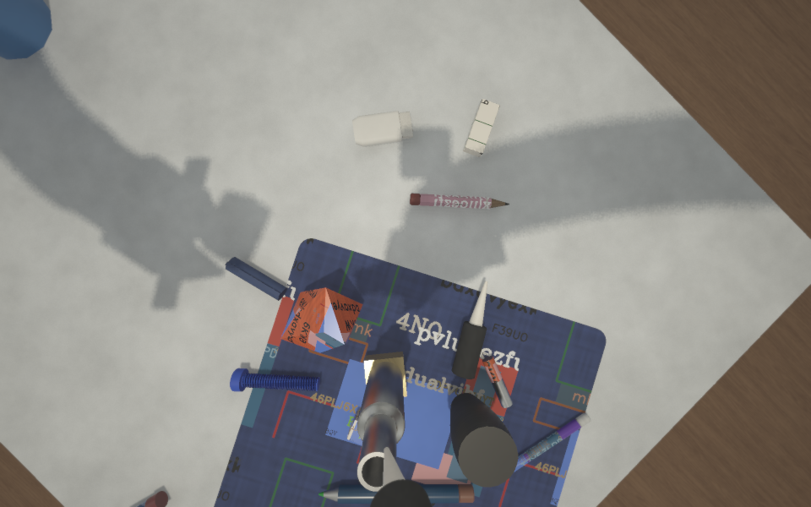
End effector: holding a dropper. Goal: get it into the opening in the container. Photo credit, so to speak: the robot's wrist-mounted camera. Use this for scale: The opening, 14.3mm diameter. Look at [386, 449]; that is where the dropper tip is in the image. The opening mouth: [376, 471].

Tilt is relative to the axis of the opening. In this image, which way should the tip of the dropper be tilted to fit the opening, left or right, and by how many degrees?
Right, 8 degrees

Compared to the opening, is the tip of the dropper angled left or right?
Left.

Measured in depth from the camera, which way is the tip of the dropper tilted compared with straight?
Away from the camera

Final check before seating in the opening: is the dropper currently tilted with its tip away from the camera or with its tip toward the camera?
It is tilted with its tip 3° away from the camera.

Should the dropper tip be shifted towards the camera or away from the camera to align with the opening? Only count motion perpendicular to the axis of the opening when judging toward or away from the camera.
Away

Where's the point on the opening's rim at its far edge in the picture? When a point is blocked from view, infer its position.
[375, 487]

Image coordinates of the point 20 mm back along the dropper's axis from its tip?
[392, 476]

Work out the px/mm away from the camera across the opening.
2.1

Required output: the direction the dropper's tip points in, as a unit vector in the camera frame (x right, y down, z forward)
[-0.17, 0.06, 0.98]

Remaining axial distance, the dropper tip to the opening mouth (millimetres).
11.4 mm

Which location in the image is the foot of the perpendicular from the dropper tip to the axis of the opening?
[375, 488]

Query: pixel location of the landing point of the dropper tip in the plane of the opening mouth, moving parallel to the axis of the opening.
[387, 436]
